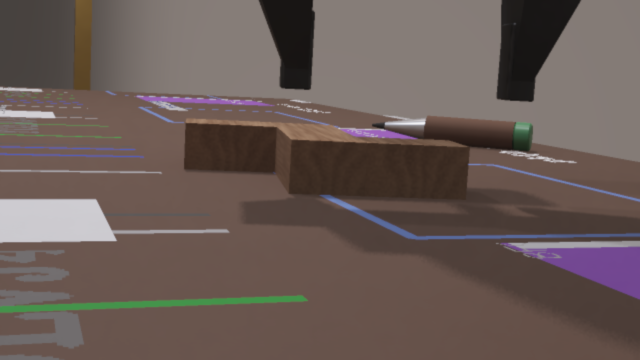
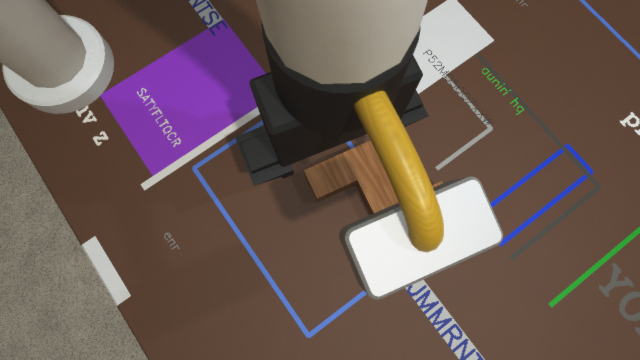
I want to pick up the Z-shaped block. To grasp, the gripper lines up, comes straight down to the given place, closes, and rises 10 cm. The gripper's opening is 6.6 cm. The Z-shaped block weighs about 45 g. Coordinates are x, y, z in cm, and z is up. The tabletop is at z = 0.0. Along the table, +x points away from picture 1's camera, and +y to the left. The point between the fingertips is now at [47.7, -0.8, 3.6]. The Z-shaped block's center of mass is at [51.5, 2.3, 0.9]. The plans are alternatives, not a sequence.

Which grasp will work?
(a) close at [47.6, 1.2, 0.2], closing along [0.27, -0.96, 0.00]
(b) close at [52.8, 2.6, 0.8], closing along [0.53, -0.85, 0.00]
(b)

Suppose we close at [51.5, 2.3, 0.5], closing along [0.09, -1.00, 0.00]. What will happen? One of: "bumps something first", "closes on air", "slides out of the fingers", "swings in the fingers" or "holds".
holds

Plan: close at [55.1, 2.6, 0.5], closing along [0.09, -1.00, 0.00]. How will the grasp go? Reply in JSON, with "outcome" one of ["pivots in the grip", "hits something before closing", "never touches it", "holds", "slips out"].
{"outcome": "hits something before closing"}
